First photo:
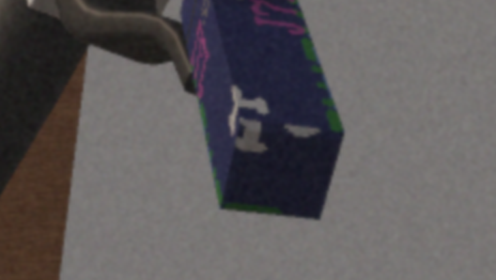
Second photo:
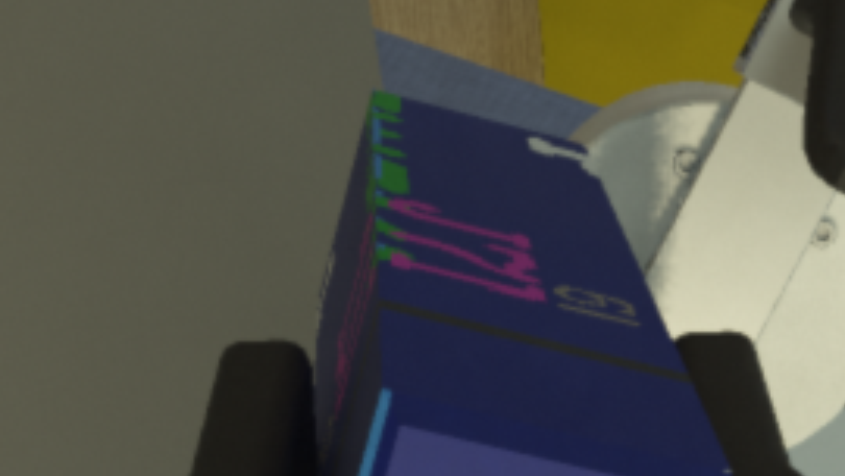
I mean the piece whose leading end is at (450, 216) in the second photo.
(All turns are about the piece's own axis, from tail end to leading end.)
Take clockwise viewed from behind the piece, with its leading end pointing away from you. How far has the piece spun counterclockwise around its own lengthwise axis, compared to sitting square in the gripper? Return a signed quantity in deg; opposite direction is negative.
-16

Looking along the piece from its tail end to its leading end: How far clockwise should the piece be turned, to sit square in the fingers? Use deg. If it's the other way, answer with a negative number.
-16

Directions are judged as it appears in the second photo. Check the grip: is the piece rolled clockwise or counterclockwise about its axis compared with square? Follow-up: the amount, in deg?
Clockwise, 16°

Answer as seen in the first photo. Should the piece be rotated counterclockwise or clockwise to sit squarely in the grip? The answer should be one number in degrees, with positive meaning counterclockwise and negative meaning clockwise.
-16
